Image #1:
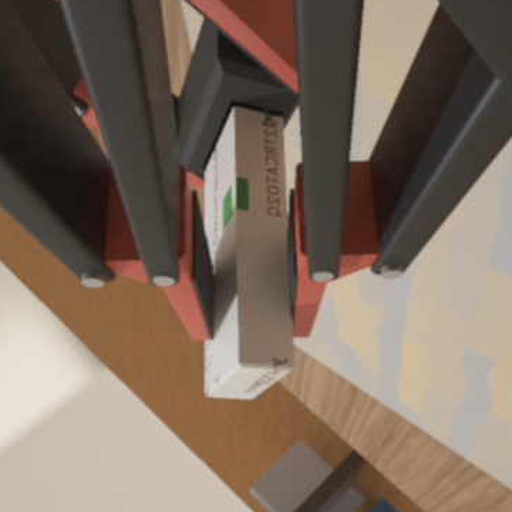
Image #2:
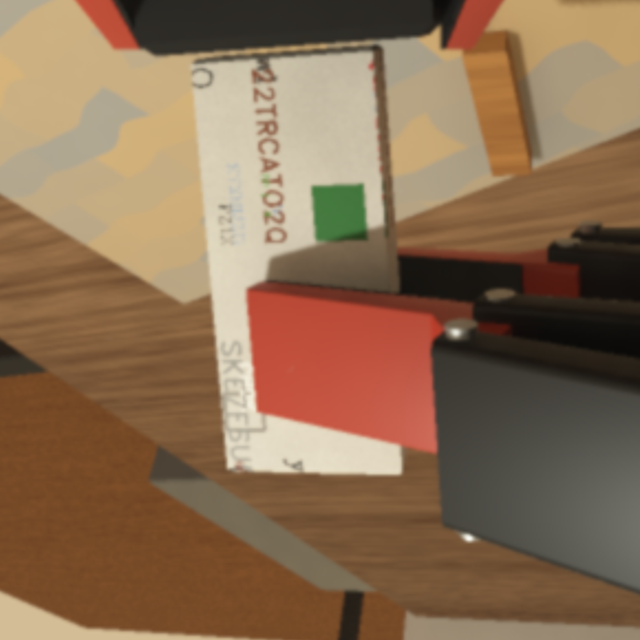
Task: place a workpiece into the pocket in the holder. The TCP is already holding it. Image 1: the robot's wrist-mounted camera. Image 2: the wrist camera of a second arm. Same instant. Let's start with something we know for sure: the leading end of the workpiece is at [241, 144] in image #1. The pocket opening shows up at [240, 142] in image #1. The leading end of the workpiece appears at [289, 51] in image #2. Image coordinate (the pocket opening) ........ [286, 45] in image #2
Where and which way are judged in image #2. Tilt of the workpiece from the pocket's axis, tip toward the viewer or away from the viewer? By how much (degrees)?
0°

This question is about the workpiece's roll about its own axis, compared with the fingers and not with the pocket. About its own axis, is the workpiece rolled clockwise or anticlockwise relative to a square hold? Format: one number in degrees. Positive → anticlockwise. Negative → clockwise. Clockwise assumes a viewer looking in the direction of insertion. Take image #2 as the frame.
-21
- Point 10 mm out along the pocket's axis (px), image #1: [240, 169]
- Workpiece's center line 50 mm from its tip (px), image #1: [244, 286]
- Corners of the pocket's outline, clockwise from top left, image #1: [231, 99], [284, 112], [247, 177], [201, 168]
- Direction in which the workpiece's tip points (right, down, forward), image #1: [-0.04, -0.96, 0.29]
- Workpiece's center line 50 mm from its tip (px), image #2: [309, 307]
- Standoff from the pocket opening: 1.1 mm
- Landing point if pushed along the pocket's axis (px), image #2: [288, 45]
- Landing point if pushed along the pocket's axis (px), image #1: [241, 142]
